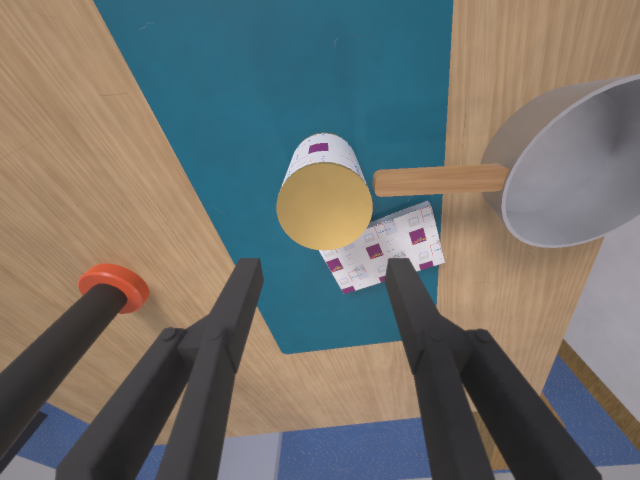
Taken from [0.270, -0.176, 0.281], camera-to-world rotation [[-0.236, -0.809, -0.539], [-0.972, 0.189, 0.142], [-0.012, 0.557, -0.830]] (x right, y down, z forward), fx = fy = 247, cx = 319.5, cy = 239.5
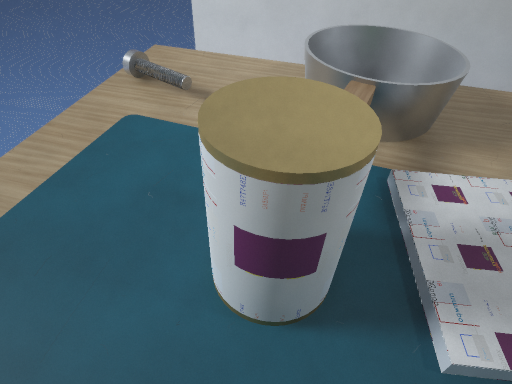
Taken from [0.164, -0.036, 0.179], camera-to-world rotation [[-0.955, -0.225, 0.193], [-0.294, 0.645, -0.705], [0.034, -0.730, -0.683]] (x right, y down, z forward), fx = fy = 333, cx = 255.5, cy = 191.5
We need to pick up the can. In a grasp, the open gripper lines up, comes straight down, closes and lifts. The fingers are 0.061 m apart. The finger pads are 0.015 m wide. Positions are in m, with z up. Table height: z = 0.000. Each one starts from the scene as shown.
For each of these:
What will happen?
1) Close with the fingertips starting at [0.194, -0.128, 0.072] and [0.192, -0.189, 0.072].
A finger hits the can on the way in.
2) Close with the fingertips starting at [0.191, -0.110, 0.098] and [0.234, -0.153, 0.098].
It slips out as the fingers close.
